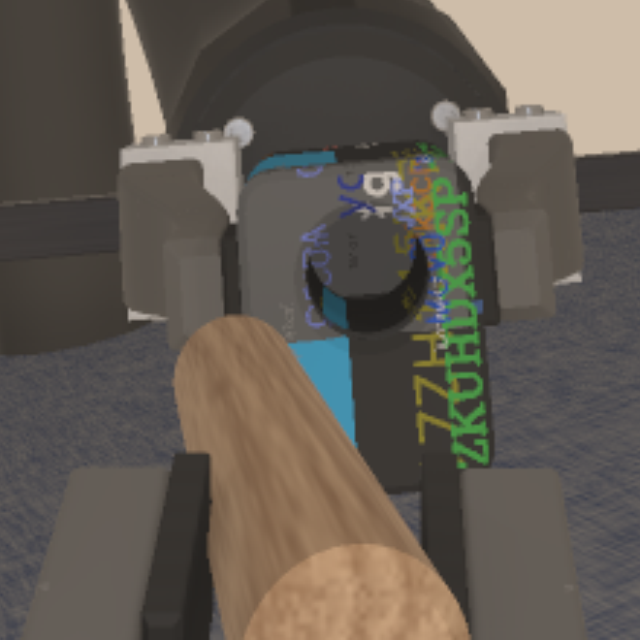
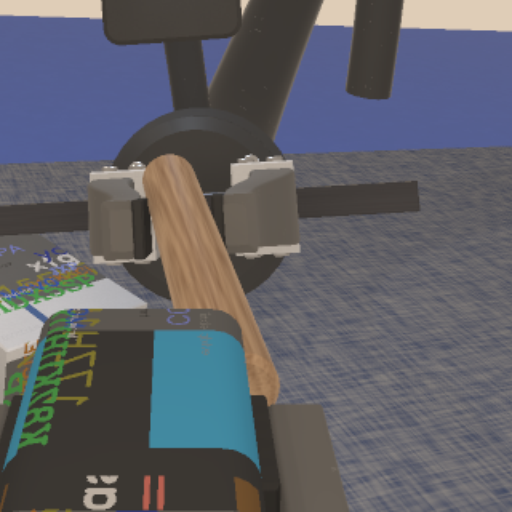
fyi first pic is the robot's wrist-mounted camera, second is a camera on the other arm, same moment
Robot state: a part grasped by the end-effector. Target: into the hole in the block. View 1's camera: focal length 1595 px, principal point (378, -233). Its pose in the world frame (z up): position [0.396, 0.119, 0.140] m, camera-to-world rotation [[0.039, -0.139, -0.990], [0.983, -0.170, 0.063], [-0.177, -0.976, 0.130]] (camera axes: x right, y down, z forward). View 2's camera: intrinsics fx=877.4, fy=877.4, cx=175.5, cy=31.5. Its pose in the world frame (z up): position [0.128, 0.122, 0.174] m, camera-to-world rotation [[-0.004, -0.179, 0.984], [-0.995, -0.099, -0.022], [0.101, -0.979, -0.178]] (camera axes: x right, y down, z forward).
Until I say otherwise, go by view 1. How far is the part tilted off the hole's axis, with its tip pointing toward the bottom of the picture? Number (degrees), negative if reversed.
+1

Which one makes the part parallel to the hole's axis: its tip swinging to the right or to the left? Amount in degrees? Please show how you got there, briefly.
Tip at (234, 377)
50 mm back along its center line: (292, 518)
If it were straight, that would be at (191, 532)
The difference has a component of 101.0 px to the right
At about 15.33 px/mm, that's 101.0 / 15.33 = 6.6 mm
Its back end leans asin(6.6 / 50) = 8° that way, so its tip points to the left
Final answer: 8° right

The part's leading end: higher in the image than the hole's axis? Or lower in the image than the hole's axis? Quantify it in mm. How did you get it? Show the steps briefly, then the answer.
Tip at (234, 377), hole at (368, 277)
Gap along the axis ≈ 8.3 mm
Pushed straight in, it lands at (238, 360)
Its miss has a component of 82.3 px toward the bottom of the picture
Scale that way ≈ 10.27 px/mm
Offset = 82.3 / 10.27 = 8.0 mm
Final answer: 8.0 mm lower
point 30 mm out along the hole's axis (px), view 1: (377, 327)
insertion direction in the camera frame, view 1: [-0.03, 0.17, 0.98]
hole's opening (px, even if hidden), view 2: (136, 386)
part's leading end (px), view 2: (239, 394)
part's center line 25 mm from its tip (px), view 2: (208, 300)
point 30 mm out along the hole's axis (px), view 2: (144, 271)
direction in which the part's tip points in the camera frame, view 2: [0.13, 0.22, -0.97]
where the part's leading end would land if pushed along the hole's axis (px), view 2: (244, 435)
